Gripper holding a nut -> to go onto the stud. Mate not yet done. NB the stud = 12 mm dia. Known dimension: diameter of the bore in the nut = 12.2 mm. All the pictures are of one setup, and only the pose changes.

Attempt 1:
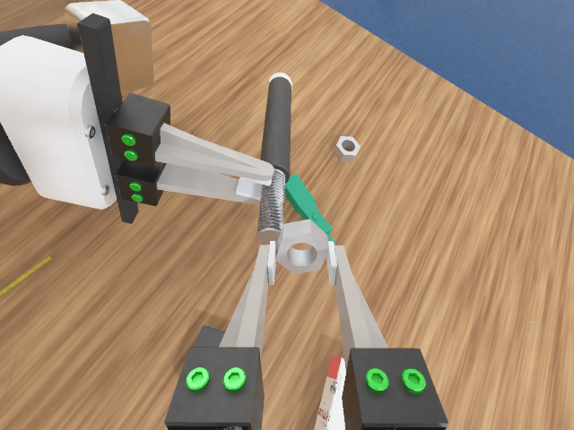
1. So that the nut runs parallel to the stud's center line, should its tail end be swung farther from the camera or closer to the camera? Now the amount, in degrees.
18 degrees farther
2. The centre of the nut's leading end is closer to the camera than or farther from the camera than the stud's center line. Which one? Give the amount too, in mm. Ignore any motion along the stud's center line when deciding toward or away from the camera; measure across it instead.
4.3 mm closer
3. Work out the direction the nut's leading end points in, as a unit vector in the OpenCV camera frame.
[0.00, -0.54, 0.84]
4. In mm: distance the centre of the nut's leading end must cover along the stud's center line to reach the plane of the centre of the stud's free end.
3.5 mm

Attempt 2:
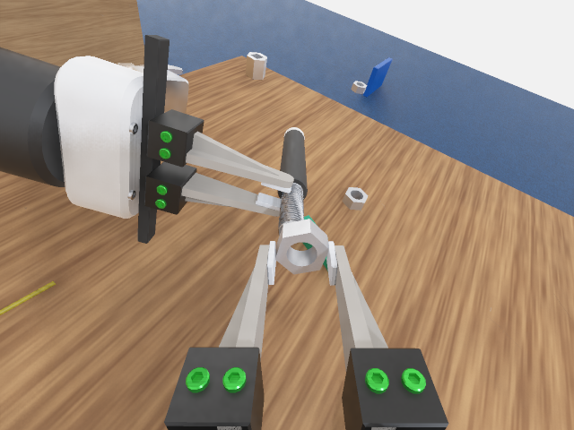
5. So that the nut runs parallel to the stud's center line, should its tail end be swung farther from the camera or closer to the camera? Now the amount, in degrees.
1 degree farther
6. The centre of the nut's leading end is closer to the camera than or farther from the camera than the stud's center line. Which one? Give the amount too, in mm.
0.5 mm farther
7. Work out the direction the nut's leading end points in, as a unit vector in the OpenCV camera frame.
[0.00, -0.52, 0.85]
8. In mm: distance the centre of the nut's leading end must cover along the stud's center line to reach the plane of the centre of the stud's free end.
4.3 mm

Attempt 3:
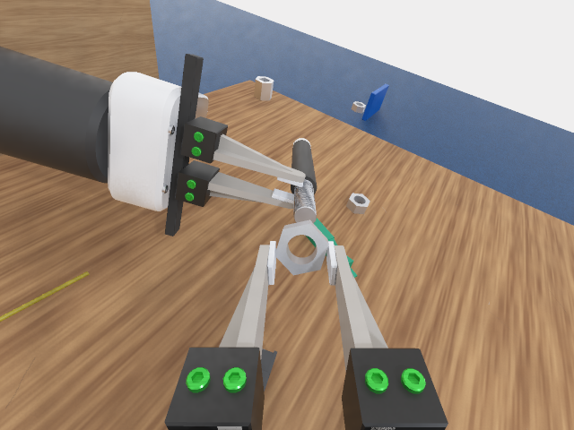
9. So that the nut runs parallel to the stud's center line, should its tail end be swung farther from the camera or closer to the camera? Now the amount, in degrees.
20 degrees farther
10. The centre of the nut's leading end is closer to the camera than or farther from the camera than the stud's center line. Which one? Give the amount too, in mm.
0.1 mm farther
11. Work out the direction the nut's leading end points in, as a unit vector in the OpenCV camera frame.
[0.03, -0.13, 0.99]
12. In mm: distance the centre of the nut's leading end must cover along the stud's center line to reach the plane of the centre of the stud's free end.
24.6 mm

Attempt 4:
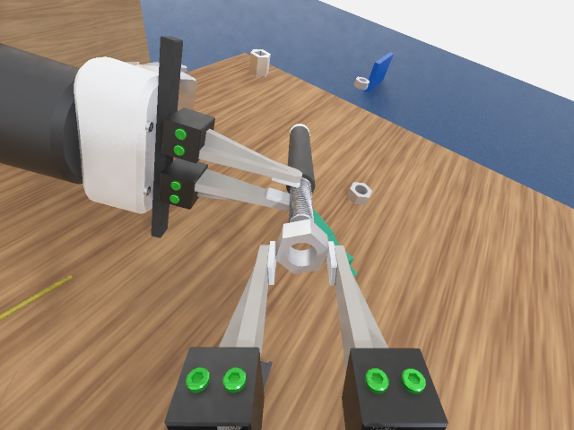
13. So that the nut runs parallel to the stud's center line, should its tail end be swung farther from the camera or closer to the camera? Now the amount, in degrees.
0 degrees
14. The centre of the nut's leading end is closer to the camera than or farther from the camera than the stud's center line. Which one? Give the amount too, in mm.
0.0 mm
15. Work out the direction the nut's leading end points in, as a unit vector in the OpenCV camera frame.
[0.00, -0.54, 0.84]
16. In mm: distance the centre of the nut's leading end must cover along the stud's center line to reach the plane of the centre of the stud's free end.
10.5 mm

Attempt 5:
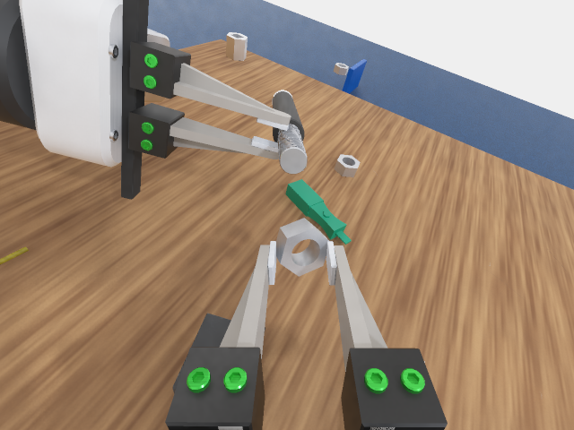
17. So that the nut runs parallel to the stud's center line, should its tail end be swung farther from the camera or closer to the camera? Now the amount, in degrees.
4 degrees farther
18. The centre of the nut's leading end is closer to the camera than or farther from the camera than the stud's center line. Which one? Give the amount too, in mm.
31.3 mm farther
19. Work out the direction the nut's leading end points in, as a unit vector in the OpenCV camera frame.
[-0.34, -0.39, 0.86]
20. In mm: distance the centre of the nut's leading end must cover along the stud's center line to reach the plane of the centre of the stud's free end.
11.7 mm

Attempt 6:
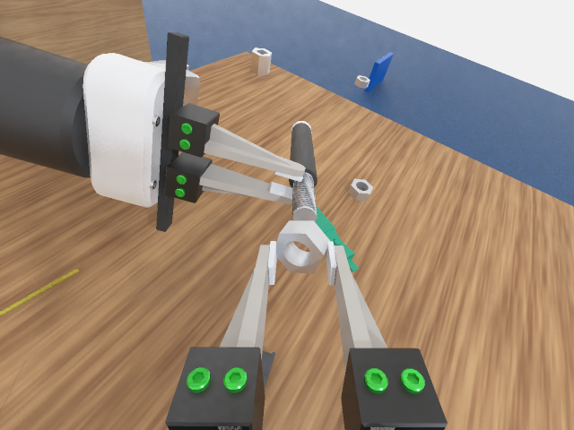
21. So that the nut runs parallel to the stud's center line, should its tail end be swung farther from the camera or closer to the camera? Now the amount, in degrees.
3 degrees farther
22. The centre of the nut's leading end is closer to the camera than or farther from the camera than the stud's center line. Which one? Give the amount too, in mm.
1.5 mm farther
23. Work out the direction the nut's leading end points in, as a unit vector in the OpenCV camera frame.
[0.35, -0.48, 0.81]
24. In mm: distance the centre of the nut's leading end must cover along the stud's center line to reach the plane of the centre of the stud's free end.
15.4 mm

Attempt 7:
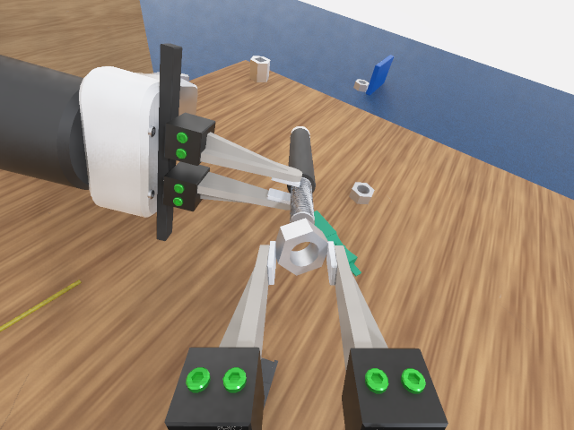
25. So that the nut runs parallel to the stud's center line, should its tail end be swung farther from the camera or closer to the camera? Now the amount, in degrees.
0 degrees
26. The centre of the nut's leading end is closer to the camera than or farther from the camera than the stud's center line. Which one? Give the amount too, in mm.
0.1 mm farther
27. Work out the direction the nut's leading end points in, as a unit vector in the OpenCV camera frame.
[-0.26, -0.51, 0.82]
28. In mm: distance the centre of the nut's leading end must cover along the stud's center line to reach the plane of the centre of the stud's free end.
12.8 mm

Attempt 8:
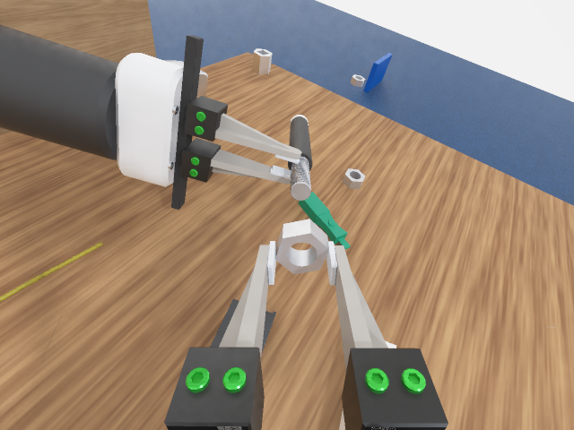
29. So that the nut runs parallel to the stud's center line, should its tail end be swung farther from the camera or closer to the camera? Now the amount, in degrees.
0 degrees
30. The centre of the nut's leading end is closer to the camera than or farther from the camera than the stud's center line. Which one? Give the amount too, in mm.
0.1 mm closer
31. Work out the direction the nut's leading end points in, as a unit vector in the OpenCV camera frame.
[0.00, -0.53, 0.84]
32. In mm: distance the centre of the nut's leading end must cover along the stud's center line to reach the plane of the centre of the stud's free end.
43.6 mm
